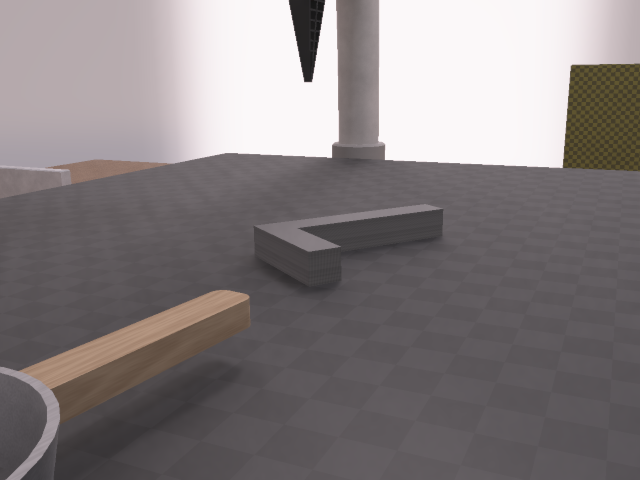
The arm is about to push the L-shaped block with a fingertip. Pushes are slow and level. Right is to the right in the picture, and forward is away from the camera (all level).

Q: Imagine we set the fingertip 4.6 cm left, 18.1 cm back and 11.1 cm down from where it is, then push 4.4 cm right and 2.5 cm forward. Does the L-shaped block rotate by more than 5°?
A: No
